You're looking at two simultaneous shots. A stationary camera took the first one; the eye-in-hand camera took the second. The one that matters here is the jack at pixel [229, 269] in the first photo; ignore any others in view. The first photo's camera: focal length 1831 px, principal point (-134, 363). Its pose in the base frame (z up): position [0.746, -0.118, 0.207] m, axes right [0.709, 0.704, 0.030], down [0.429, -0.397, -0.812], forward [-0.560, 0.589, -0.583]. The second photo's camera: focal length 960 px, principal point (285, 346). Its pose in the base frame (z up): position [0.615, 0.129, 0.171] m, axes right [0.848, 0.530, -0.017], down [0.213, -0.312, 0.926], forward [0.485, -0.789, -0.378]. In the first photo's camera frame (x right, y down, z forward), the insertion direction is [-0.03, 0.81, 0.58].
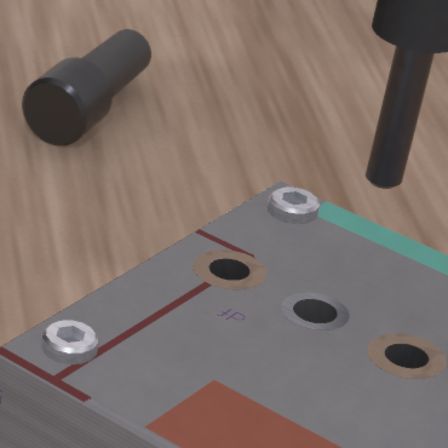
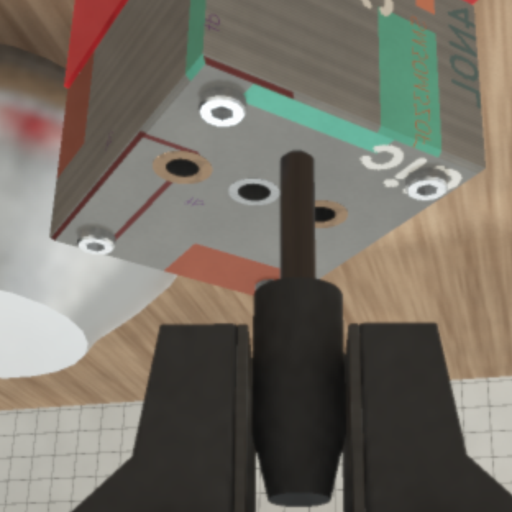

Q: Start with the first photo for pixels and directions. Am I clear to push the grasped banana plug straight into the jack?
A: Not yet. Move the grasped banana plug 14.1 mm left and 13.4 mm closer to the camera. Then push it straight in.
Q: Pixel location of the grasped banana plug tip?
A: (382, 182)
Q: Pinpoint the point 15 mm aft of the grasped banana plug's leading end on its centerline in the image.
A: (413, 58)
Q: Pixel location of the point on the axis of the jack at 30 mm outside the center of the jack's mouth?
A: (274, 11)
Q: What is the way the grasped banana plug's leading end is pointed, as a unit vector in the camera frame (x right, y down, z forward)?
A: [-0.05, 0.81, 0.59]
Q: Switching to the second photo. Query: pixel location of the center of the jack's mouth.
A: (182, 167)
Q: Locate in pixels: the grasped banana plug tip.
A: (297, 156)
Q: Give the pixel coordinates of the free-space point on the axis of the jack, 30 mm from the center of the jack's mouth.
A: (168, 383)
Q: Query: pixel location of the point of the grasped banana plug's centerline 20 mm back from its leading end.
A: (298, 313)
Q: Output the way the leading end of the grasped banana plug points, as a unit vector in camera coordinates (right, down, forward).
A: [0.00, -0.93, 0.38]
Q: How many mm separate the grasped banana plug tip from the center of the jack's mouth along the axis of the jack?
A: 6.2 mm
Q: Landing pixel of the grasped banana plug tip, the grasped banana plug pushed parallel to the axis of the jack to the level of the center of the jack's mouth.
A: (297, 112)
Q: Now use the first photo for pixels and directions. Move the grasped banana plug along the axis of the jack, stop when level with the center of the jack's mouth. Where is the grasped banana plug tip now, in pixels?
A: (371, 230)
